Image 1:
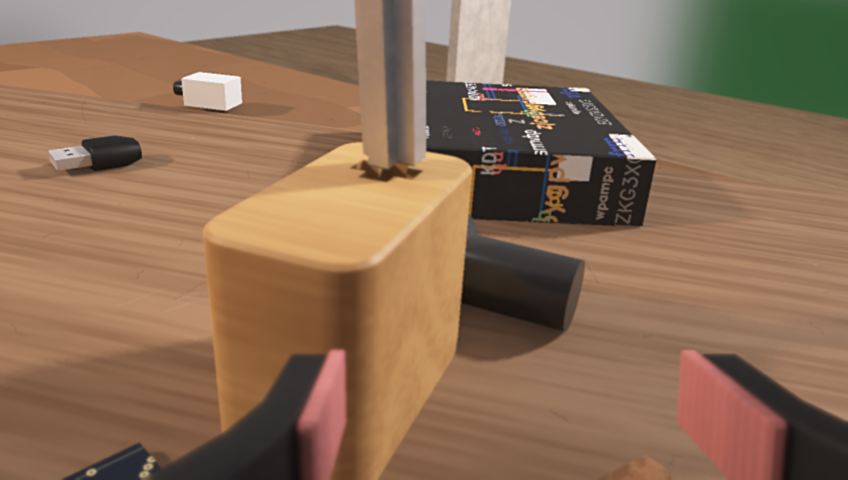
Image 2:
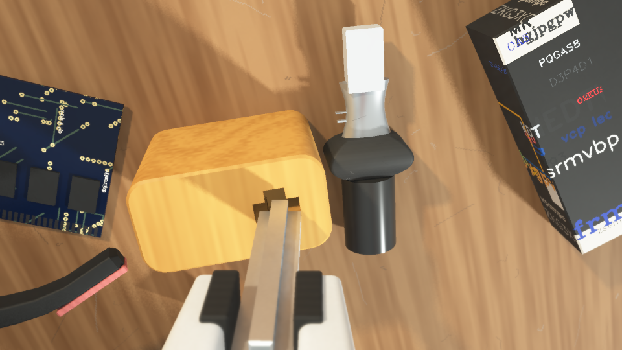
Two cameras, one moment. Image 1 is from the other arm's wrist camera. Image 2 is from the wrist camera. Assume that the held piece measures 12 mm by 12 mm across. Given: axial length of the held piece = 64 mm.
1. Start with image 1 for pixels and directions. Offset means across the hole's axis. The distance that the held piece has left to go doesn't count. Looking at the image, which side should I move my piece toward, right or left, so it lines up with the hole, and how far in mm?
Left, 1.5 mm
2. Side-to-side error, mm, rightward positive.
1.5 mm
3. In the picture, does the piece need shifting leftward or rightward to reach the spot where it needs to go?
It needs shifting leftward.
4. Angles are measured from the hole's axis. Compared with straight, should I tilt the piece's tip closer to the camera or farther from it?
Closer to the camera.
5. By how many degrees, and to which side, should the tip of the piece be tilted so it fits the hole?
4° to the left
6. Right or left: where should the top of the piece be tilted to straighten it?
right
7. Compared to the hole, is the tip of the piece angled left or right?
Right.
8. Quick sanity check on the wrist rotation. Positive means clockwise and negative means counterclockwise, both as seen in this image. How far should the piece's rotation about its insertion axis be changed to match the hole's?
-8°
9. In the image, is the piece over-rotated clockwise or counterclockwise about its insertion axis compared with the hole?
clockwise
